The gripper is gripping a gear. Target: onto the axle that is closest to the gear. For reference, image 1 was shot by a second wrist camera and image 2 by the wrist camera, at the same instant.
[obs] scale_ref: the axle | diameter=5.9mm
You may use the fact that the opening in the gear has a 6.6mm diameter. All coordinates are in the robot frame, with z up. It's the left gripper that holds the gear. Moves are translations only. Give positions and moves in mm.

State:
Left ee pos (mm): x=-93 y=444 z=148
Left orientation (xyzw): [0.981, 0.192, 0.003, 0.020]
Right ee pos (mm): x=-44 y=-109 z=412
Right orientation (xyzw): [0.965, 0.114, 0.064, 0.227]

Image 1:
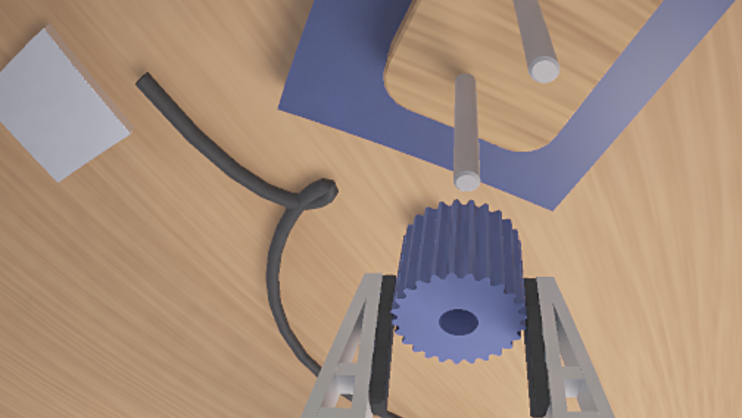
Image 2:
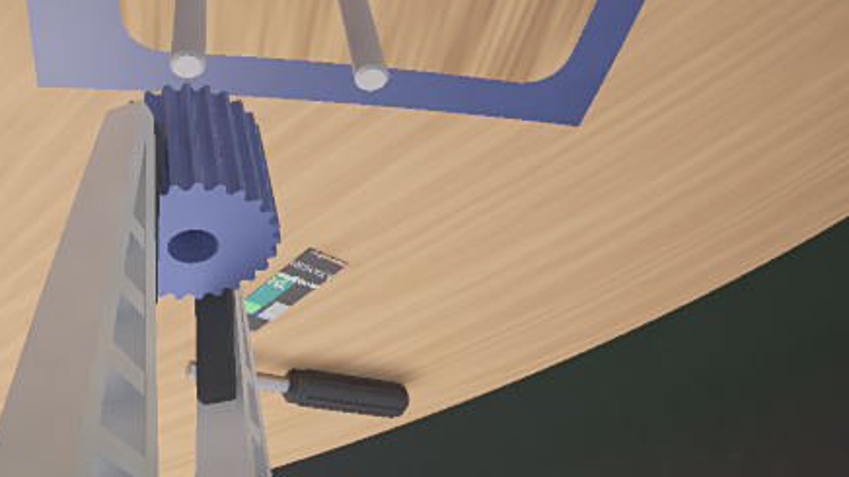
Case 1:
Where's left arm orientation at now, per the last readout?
[0.981, 0.192, 0.003, 0.020]

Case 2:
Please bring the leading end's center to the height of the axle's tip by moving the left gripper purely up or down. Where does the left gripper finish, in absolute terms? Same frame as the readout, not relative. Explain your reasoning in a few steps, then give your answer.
Now at x=-93 y=444 z=148
Move by x=0 y=0 z=-19
x: -93 + 0 = -93
y: 444 + 0 = 444
z: 148 - 19 = 129
Answer: x=-93 y=444 z=129

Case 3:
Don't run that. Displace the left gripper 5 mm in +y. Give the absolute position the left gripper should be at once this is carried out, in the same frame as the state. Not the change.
x=-93 y=449 z=148
